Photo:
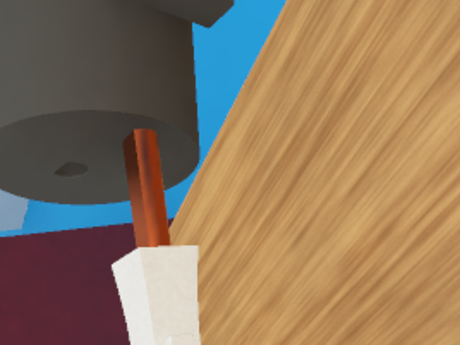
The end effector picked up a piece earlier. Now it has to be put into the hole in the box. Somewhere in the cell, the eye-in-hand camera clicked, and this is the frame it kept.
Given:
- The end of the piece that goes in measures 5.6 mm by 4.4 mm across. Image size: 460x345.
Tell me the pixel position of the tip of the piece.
(137, 136)
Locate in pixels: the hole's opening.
(70, 170)
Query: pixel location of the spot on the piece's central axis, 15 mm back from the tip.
(152, 246)
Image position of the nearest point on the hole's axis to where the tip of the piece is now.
(71, 186)
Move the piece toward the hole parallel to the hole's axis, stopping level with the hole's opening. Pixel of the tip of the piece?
(136, 117)
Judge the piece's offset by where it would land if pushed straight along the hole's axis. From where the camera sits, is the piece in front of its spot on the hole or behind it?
in front
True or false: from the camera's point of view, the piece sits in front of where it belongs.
True
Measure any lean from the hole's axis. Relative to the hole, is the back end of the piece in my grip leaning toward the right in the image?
Yes
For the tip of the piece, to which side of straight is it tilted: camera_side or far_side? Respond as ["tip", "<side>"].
["tip", "camera_side"]
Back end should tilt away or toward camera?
toward
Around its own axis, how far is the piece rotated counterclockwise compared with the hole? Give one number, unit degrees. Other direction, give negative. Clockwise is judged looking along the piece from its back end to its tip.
10
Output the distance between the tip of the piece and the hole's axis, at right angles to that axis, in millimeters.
21
